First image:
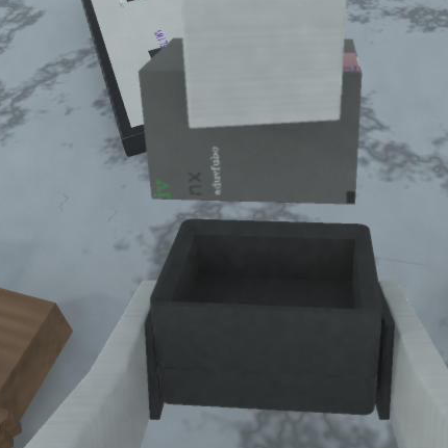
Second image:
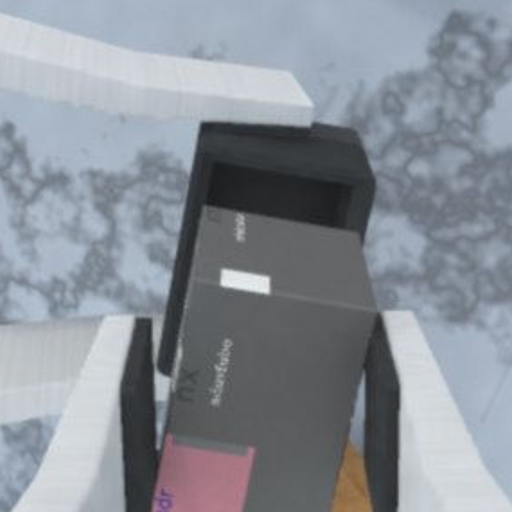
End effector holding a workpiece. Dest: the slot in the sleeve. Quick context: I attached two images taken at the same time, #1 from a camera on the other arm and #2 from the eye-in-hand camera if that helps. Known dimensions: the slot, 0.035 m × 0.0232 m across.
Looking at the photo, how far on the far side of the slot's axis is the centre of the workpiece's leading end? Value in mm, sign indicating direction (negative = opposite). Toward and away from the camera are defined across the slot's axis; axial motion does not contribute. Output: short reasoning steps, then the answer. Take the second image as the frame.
The second image: leading end at (258, 327), slot at (264, 277)
The first image: leading end at (258, 172), slot at (269, 260)
Let g be the gap along the axis, d the offset away from the second image's camera, and s the offset to the right in the second image
s ≈ -1.0 mm
In the second image it looks 6.9 mm out along the axis: 0.44 g + 0.9 d + 0.01 s = 6.9
In the first image it looks 15.7 mm out along the axis: 0.82 g + 0.07 d + 0.57 s = 15.7
Solving: g = 20.0 mm, d = -2.1 mm
Final answer: -2.1
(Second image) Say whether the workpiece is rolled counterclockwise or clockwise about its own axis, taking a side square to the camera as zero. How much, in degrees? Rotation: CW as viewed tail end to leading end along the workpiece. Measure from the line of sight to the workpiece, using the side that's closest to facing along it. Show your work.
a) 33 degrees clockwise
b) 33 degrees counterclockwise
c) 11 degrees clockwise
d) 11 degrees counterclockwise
Across its leading end, its midline runs from (182, 314) to (333, 340)
Square to the camera, that would run from (181, 327) to (335, 326)
So it's rolled about 11° clockwise
Final answer: c
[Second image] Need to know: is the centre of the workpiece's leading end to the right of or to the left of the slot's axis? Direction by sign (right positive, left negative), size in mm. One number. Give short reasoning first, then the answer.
Leading end at (258, 327), slot at (264, 277)
Gap along the axis ≈ 20.0 mm
Pushed straight in, it lands at (257, 265)
Its miss has a component of 6.2 px left
Scale that way ≈ 6.1 px/mm
Offset = 6.2 / 6.1 = 1.0 mm
Final answer: -1.0
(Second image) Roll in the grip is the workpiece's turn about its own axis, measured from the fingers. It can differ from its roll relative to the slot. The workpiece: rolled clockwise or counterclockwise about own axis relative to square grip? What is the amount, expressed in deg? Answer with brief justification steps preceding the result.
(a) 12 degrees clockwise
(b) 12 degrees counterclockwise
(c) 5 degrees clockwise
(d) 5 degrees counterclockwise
Across its leading end, its midline runs from (182, 314) to (333, 340)
Square in the fingers, that would run from (181, 328) to (335, 326)
So it's rolled about 12° clockwise
Final answer: a
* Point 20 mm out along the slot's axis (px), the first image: (268, 169)
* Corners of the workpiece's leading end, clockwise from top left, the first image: (181, 147), (348, 150), (355, 205), (151, 199)
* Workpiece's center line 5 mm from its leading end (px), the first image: (257, 148)
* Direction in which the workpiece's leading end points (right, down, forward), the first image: [0.01, 0.93, 0.38]
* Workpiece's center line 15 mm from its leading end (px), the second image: (259, 386)
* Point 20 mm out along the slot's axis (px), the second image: (265, 340)
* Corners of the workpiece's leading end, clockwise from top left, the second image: (203, 204), (358, 232), (310, 443), (163, 418)
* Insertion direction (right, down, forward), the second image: [-0.01, -0.21, 0.98]
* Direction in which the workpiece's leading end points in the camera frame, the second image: [0.00, -0.21, 0.98]
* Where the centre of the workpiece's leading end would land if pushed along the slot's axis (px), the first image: (260, 264)
